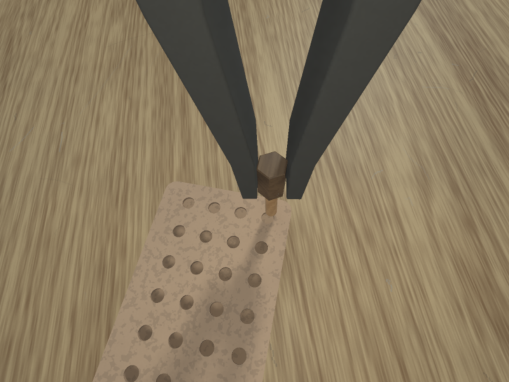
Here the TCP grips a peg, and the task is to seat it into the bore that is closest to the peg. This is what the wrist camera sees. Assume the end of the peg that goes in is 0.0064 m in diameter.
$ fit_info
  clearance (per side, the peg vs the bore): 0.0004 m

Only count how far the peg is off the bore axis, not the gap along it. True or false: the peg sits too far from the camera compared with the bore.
True
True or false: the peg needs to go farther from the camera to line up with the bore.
False
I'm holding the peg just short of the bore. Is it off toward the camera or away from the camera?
It's off away from the camera.
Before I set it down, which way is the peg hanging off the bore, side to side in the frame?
Right
